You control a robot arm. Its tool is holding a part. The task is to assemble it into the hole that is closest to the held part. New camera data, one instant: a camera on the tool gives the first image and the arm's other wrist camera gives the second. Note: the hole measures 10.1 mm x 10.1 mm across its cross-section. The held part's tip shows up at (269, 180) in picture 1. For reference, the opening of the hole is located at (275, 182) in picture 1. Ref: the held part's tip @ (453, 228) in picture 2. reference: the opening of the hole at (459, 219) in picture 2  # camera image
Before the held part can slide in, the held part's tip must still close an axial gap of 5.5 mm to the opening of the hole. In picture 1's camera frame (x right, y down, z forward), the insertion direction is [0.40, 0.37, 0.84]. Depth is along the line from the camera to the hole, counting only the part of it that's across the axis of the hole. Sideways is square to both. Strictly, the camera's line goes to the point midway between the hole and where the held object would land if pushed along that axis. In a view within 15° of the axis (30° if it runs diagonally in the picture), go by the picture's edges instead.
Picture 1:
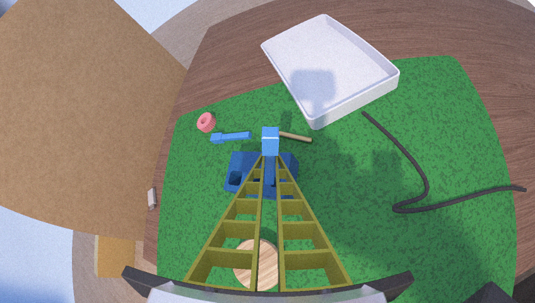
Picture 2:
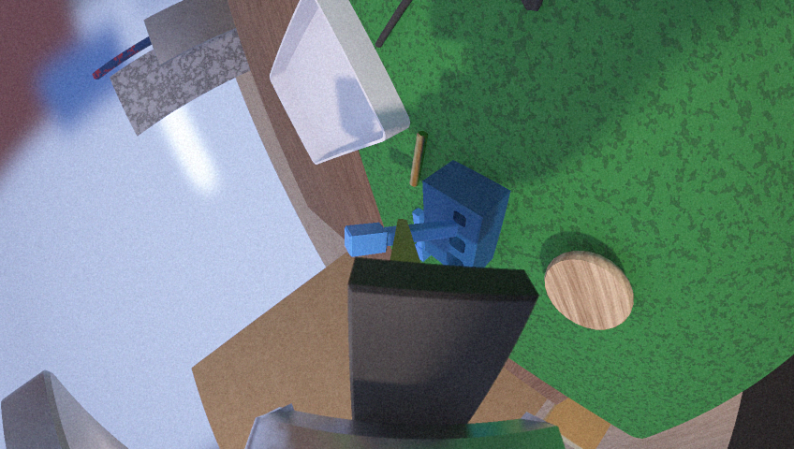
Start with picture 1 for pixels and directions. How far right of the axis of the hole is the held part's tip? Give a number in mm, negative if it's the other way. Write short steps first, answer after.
Tip at (269, 180), hole at (275, 182)
Gap along the axis ≈ 5.5 mm
Pushed straight in, it lands at (271, 182)
Its miss has a component of 3.6 px left
Scale that way ≈ 0.92 px/mm
Offset = 3.6 / 0.92 = 3.9 mm
Answer: -3.9
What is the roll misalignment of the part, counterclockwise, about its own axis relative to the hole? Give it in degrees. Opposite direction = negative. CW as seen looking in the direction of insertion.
14
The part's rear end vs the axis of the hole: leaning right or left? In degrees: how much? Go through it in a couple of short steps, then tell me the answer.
Tip at (269, 180)
50 mm back along its center line: (270, 148)
If it were straight, that would be at (244, 165)
The difference has a component of 22.2 px right
At about 1.16 px/mm, that's 22.2 / 1.16 = 19.1 mm
Its rear end leans asin(19.1 / 50) = 22° that way, so its tip points left
Answer: 22° right
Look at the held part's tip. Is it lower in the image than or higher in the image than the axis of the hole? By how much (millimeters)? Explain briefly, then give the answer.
Tip at (269, 180), hole at (275, 182)
Gap along the axis ≈ 5.5 mm
Pushed straight in, it lands at (271, 182)
Its miss has a component of 0.7 px up in the image
Scale that way ≈ 0.95 px/mm
Offset = 0.7 / 0.95 = 0.7 mm
Answer: 0.7 mm higher
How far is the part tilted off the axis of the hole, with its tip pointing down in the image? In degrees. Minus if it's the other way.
16
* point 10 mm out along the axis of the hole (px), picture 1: (271, 180)
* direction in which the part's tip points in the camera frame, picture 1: [0.00, 0.64, 0.77]
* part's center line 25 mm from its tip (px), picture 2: (418, 232)
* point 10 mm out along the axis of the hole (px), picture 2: (449, 227)
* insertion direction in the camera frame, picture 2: [0.73, -0.55, 0.40]
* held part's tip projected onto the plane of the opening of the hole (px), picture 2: (459, 223)
